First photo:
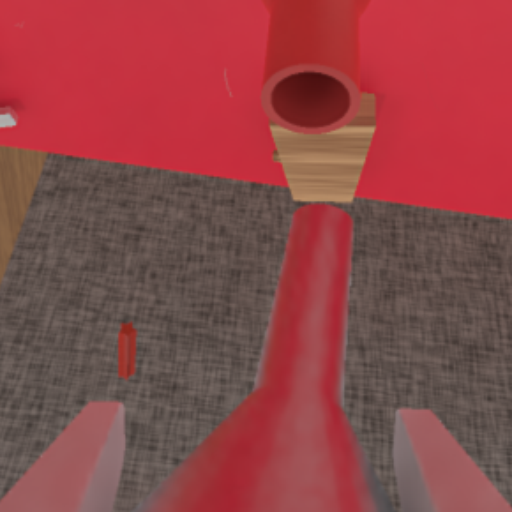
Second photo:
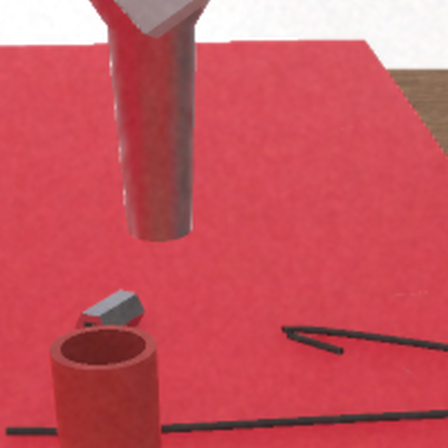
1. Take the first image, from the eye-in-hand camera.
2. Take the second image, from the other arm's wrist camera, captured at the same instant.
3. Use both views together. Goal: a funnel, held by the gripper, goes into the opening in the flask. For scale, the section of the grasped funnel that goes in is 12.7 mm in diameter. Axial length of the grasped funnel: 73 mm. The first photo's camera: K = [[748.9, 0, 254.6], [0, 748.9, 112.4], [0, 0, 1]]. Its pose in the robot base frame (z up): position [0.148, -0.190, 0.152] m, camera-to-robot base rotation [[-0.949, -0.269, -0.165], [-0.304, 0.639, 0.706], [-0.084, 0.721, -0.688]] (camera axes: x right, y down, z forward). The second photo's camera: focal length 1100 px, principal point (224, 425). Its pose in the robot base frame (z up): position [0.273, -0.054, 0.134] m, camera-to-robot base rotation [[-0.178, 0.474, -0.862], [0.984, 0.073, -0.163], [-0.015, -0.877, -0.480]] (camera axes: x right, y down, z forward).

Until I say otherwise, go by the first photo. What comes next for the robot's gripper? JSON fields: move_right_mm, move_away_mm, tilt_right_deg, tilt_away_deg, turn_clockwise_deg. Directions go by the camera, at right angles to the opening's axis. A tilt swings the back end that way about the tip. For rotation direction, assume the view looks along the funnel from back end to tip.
{"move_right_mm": -2.8, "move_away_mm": -10.3, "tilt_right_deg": 5, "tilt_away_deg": 0, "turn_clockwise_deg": 0}
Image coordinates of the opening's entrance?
(310, 100)
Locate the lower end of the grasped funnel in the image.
(322, 222)
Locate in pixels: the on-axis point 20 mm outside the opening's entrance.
(306, 192)
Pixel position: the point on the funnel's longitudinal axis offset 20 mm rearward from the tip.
(306, 332)
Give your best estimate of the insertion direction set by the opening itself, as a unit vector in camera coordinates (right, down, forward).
[0.08, -0.72, 0.69]
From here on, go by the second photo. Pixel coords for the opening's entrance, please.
(103, 346)
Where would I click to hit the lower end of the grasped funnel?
(159, 228)
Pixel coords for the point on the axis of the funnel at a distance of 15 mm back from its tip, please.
(156, 134)
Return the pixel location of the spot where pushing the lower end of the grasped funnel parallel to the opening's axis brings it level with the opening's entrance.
(164, 334)
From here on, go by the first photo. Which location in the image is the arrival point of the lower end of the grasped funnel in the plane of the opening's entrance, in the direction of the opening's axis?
(325, 141)
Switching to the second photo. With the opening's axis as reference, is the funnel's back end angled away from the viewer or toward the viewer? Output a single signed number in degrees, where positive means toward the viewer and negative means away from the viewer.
5
